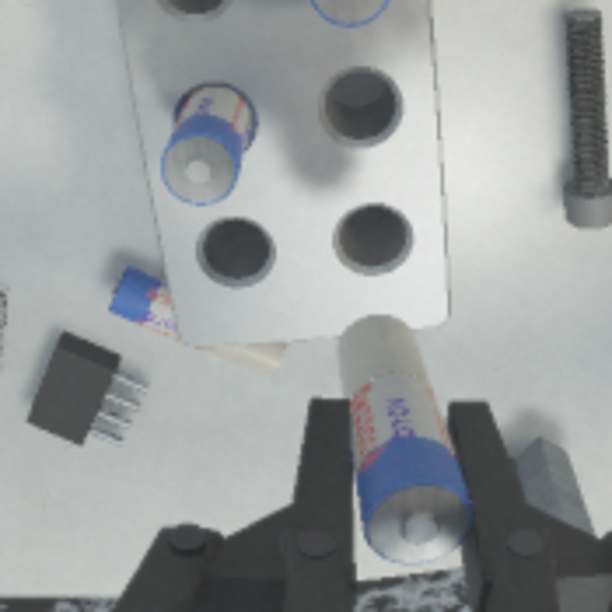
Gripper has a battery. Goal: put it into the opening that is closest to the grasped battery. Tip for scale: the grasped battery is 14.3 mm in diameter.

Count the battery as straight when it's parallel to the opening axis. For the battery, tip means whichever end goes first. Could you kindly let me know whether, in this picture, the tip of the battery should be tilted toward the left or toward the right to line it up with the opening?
The tip should be tilted toward the right.
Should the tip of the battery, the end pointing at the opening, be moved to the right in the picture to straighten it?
Yes
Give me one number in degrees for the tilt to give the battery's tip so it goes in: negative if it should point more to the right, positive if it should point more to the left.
-4°
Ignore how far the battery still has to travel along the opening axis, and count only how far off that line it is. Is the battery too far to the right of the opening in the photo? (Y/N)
N
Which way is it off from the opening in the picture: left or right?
Left
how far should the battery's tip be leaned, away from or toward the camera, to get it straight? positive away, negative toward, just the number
-5°
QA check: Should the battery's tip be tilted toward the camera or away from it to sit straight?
The tip should be tilted 5° toward the camera.
